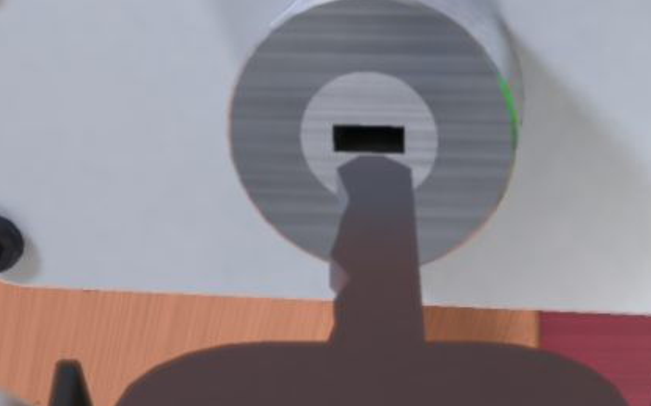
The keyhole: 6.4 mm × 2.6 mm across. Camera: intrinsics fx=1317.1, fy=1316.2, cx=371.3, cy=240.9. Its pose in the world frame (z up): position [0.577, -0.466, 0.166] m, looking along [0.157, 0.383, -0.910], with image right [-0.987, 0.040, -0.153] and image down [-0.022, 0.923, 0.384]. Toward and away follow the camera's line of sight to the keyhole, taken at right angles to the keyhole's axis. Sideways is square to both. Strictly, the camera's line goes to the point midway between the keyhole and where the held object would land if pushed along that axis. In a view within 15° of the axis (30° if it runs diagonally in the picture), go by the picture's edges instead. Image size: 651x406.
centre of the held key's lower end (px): [371, 168]
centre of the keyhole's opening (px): [368, 139]
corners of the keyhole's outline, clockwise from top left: [332, 124], [404, 125], [405, 153], [333, 151]
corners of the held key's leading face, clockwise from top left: [360, 155], [383, 155], [383, 182], [360, 182]
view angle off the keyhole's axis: 20°
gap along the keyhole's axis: 10 mm
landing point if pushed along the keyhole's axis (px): [389, 129]
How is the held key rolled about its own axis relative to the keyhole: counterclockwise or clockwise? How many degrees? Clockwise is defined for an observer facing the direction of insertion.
clockwise, 1°
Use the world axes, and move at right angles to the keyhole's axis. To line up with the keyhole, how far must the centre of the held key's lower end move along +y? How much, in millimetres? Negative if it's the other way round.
1
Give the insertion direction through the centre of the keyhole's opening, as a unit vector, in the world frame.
[0.00, 0.00, -1.00]
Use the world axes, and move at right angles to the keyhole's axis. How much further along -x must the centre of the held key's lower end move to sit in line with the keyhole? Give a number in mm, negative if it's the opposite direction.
-2
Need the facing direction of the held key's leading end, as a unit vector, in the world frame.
[0.15, -0.01, -0.99]
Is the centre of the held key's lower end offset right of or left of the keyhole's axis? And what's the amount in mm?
right, 1 mm
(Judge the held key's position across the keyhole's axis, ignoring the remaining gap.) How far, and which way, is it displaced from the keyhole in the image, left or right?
1 mm right
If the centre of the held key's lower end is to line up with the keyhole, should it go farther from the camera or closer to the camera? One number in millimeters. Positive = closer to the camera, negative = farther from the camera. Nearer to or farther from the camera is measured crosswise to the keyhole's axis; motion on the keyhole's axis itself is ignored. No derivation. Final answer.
-2
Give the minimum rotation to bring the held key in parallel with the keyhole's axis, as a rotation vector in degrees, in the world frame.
[1, 9, 0]
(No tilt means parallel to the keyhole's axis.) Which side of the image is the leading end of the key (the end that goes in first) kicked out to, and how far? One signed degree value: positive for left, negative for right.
8°
